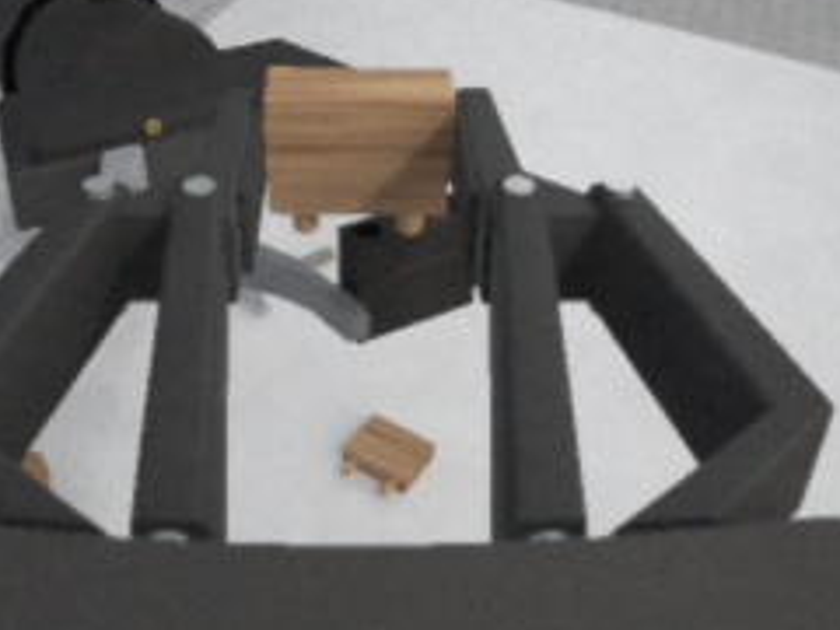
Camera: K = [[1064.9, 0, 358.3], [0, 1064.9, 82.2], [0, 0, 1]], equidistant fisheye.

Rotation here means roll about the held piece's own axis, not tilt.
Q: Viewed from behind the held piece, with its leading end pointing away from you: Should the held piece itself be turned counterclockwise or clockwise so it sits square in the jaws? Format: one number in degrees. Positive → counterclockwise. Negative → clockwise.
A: 0
